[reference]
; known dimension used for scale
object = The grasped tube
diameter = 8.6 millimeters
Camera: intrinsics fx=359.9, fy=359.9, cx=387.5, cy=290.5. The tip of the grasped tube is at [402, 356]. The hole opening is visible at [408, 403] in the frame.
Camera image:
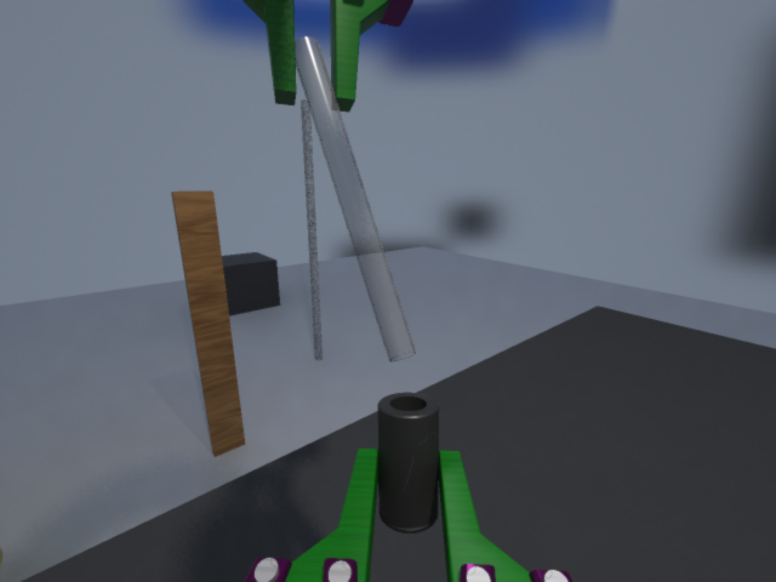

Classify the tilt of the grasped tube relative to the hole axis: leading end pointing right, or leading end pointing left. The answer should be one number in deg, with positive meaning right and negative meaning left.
17
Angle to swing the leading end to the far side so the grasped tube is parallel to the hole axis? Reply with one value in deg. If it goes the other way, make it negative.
4
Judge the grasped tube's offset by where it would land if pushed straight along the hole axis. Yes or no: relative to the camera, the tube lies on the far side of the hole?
Yes
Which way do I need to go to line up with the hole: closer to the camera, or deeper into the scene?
Closer to the camera.
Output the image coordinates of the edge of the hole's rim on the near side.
[408, 411]
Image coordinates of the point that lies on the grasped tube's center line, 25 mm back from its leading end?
[377, 277]
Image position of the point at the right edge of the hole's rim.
[426, 403]
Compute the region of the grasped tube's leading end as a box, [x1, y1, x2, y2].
[389, 351, 416, 361]
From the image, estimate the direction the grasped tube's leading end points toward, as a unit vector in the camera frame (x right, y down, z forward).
[0.30, 0.95, 0.00]
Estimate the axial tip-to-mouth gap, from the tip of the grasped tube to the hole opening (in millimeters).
12 mm
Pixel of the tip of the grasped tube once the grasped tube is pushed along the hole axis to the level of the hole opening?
[402, 394]
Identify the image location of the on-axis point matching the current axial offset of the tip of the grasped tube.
[408, 363]
